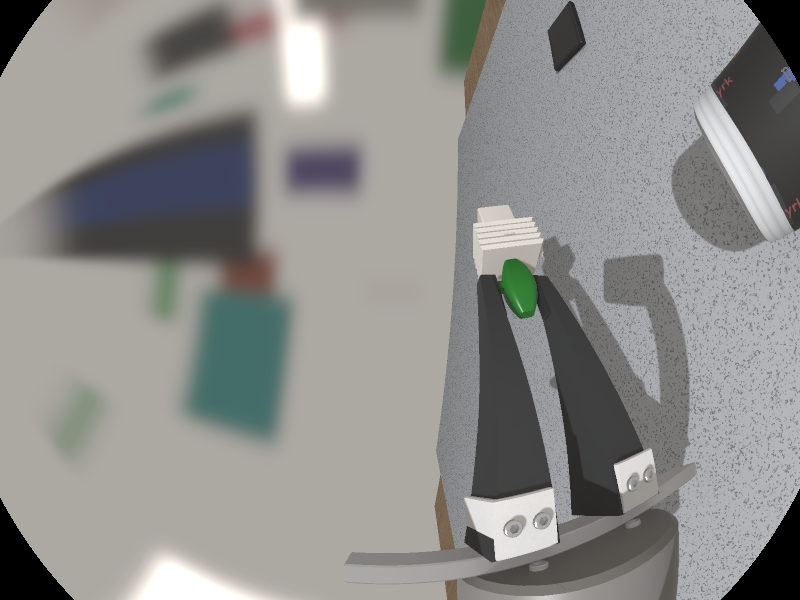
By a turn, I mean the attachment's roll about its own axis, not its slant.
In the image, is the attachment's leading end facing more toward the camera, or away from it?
Away

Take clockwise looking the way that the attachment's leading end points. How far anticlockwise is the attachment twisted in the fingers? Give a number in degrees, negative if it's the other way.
+13
